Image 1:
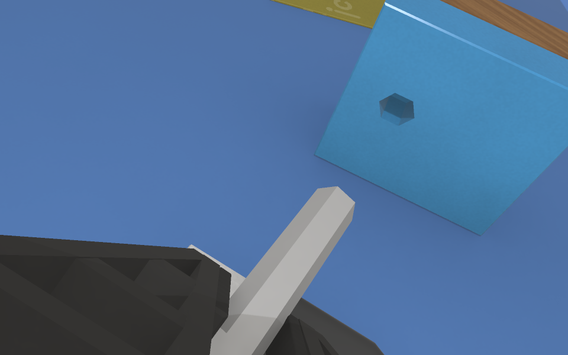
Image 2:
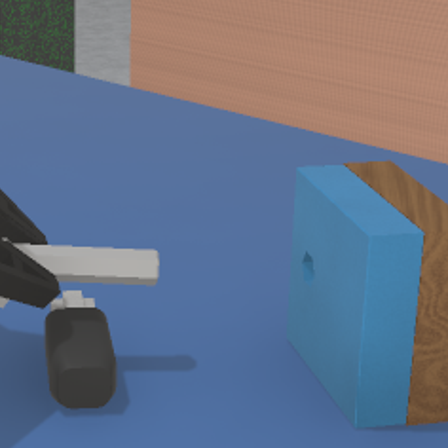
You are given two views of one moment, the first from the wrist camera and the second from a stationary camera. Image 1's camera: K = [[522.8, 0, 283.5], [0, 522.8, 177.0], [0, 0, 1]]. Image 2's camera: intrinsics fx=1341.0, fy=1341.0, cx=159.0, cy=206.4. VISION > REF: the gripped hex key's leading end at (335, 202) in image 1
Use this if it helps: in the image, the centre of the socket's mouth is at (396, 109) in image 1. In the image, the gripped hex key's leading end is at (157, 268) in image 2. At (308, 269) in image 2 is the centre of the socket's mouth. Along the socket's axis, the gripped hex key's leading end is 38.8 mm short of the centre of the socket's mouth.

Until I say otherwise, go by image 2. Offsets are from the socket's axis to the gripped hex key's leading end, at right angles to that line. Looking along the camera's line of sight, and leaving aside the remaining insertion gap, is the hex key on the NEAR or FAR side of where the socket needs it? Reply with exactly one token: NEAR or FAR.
FAR

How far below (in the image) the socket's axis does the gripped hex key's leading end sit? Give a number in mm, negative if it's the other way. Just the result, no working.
-2.9

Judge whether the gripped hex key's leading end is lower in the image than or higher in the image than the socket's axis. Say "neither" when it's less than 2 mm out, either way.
Higher

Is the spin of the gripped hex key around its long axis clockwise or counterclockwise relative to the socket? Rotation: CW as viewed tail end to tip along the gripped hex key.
Clockwise

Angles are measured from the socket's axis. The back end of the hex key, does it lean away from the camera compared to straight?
Yes

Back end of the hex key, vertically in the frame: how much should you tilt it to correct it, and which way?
6°, down

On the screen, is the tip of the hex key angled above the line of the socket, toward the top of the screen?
No
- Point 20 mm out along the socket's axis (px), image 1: (378, 158)
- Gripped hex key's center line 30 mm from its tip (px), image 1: (257, 310)
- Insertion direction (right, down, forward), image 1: [0.35, -0.63, 0.69]
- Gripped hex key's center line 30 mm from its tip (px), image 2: (39, 262)
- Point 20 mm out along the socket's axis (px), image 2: (233, 274)
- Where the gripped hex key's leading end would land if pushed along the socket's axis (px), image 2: (302, 258)
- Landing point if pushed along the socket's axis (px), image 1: (380, 97)

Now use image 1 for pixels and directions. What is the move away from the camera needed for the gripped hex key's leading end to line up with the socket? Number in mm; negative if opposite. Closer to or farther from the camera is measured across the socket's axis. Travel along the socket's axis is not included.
1.7

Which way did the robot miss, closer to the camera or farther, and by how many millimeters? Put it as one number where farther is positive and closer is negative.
-1.7 mm
